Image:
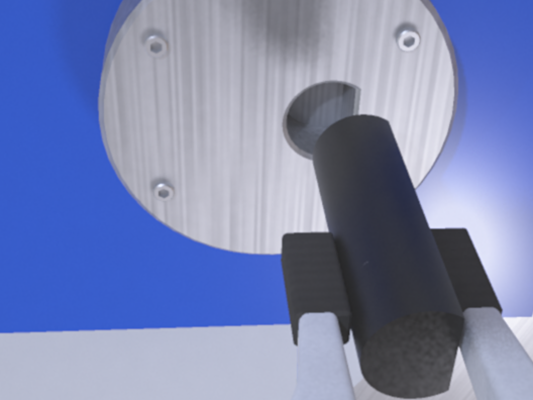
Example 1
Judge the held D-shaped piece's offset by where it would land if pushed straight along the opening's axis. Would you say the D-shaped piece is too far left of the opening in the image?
No
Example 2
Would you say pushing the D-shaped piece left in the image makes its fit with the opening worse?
No
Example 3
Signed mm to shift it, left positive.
3.9 mm
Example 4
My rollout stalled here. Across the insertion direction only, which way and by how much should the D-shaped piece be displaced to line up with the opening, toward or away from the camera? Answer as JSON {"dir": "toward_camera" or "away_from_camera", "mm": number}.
{"dir": "away_from_camera", "mm": 3.6}
